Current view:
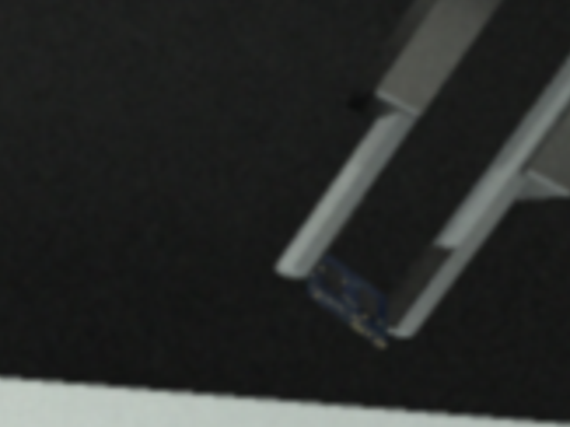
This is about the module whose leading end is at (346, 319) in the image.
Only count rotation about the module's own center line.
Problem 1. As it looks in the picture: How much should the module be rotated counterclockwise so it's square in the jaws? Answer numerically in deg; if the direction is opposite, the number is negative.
+7
